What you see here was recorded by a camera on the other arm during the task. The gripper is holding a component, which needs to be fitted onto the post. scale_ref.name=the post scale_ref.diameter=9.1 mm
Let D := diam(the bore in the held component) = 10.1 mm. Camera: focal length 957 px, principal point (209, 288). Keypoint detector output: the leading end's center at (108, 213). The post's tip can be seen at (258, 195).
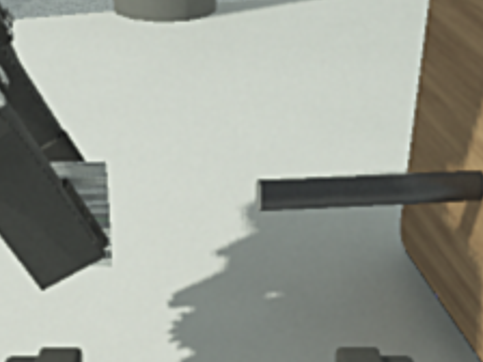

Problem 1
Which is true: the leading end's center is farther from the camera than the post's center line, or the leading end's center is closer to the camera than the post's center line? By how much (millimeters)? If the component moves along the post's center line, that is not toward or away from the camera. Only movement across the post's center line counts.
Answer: Hard to tell from this view: somewhere between 3.0 mm farther and 17.0 mm farther. A closer look or another angle would help.
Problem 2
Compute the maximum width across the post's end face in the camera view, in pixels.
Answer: 32 px
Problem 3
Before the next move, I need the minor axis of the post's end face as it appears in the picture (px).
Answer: 6 px
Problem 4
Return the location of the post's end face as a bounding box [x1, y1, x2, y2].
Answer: [255, 179, 261, 211]
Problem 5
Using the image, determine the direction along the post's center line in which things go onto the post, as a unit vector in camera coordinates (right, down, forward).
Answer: [0.99, -0.06, 0.13]
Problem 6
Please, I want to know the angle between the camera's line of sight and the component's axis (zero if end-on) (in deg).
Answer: 88°
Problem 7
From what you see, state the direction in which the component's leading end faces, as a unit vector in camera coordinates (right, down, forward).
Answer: [0.99, -0.06, 0.13]
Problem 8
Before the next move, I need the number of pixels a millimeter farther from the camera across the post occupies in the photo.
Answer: 0.7
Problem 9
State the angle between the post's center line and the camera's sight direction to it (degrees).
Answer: 79°
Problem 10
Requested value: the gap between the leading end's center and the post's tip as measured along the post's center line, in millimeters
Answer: 41.7 mm
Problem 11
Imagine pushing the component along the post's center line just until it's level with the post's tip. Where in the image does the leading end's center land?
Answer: (255, 206)
